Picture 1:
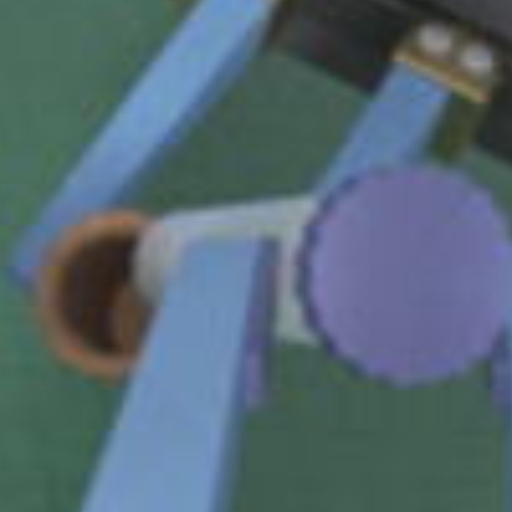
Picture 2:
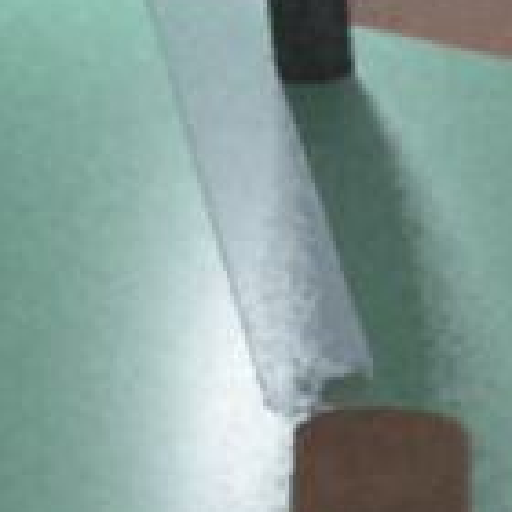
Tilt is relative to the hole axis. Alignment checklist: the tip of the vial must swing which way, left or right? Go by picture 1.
right
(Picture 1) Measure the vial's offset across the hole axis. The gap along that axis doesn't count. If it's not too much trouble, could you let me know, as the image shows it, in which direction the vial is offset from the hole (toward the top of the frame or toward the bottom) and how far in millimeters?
Toward the top of the frame, 3.3 mm
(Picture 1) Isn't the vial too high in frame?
Yes
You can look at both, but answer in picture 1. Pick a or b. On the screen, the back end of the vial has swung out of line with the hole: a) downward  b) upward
a
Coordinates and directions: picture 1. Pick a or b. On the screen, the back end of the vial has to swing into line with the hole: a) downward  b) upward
b
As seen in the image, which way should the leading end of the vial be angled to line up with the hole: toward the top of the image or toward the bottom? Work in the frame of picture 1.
bottom
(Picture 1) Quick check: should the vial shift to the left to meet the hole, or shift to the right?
It should shift to the left.
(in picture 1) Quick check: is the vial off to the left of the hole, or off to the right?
It's off to the right.
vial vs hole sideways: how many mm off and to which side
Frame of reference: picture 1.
9.0 mm, right
